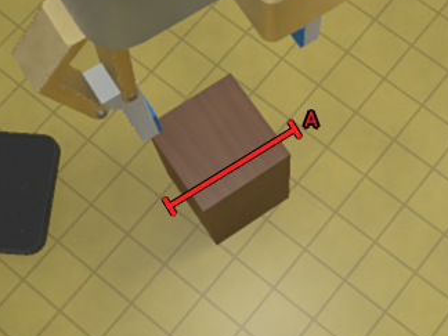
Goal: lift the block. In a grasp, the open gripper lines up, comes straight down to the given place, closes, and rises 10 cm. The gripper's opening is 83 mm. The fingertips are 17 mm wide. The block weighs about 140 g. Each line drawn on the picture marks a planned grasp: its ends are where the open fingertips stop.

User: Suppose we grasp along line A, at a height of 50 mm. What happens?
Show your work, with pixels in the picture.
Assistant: Open fingertips: (169, 206) and (294, 129)
Way in: clear.
The fingers overlap it by 29 mm from their tips.
Width at the pads: 54 mm
Once gripped, the pads press on it head-on.
Weight: about 140 g
Center of mass: (223, 165), 8 mm horizontally from the middle of where it's gripped
The pads can hold that.
Answer: It's held firmly, and lifts cleanly.
